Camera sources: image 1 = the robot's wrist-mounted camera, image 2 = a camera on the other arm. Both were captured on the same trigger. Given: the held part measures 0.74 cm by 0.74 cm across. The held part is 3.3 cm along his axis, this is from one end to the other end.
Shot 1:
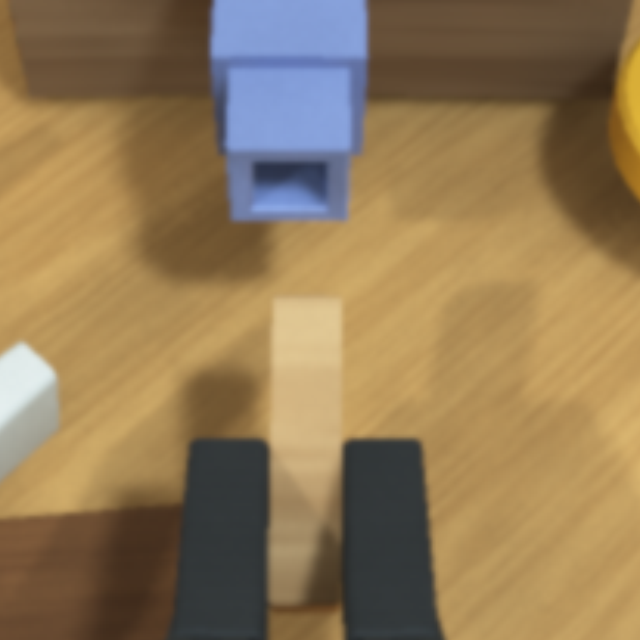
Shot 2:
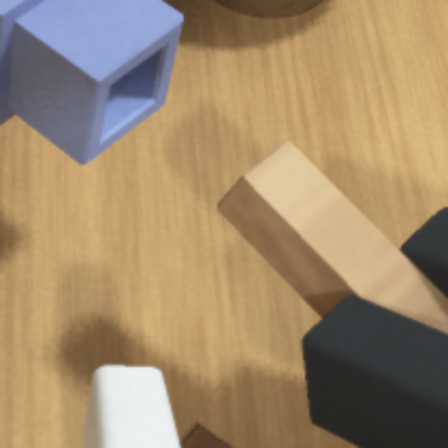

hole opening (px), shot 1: (288,186)
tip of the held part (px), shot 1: (307,305)
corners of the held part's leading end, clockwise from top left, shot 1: (273,294), (342,294), (340,316), (274,315)
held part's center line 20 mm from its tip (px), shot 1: (305,484)
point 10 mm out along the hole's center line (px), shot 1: (288,258)
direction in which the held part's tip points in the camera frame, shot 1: [0.01, -0.97, 0.25]
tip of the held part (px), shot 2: (250,172)
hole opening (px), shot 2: (134,93)
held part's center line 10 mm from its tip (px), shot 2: (317,242)
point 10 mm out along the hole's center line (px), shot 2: (205,144)
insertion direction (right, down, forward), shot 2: [-0.67, -0.59, 0.44]
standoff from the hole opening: 14.8 mm
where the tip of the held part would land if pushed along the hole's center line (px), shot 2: (144,97)
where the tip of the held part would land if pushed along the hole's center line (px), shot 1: (307,198)
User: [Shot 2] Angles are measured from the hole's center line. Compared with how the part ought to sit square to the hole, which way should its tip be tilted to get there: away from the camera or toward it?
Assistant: Away from the camera
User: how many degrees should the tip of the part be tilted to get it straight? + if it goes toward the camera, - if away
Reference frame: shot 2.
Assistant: -11.7°
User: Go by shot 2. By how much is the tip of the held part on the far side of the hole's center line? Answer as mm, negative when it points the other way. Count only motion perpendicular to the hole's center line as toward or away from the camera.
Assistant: 3.0
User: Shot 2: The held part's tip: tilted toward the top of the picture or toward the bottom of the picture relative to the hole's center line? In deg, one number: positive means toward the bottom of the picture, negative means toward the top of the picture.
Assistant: -9.8
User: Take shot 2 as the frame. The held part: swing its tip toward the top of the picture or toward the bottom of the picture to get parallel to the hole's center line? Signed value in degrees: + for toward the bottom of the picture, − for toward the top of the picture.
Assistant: 9.8
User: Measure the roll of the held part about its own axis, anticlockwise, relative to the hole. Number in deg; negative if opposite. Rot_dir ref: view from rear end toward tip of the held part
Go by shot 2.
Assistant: 0.2
